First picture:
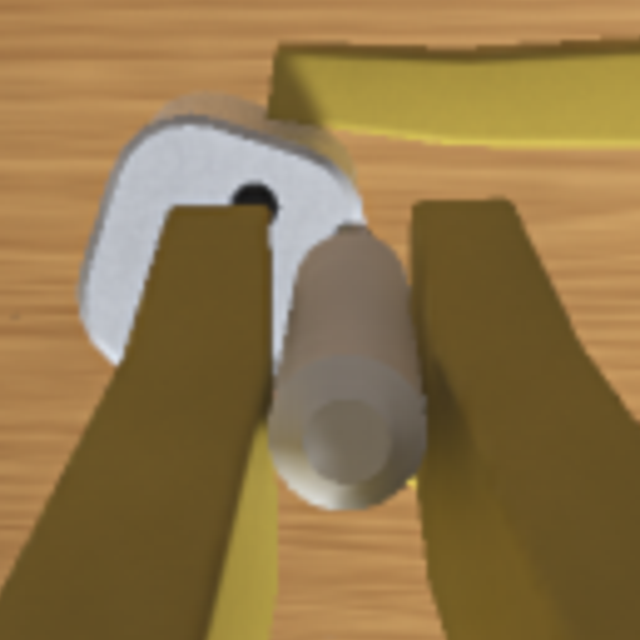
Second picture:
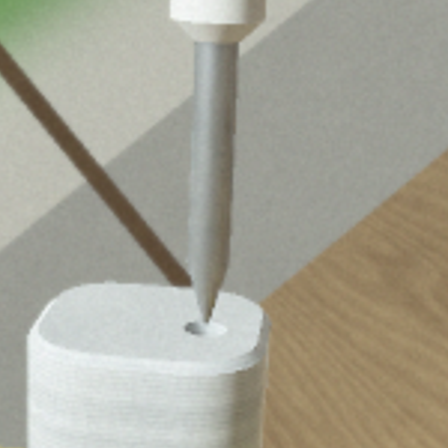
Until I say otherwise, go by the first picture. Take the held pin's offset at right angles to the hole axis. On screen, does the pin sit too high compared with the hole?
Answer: No
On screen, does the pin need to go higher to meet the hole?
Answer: Yes
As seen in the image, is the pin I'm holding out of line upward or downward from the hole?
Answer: downward
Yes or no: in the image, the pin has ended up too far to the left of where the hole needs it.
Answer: No
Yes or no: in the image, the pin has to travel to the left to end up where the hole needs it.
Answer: Yes
